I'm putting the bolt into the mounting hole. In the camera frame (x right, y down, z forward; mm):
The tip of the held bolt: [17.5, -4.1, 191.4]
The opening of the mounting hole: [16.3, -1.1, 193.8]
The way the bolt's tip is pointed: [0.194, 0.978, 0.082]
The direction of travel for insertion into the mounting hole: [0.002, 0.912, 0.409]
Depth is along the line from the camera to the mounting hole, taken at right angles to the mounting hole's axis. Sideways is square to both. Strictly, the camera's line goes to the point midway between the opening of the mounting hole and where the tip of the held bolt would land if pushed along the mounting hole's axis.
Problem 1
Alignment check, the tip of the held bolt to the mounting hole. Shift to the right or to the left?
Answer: Left
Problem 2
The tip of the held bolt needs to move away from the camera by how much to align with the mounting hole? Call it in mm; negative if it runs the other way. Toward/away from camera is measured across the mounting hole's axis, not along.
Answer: 1
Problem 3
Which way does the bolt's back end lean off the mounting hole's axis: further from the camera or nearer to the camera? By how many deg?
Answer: Further, 18°
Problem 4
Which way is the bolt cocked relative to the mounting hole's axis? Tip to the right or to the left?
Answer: Right
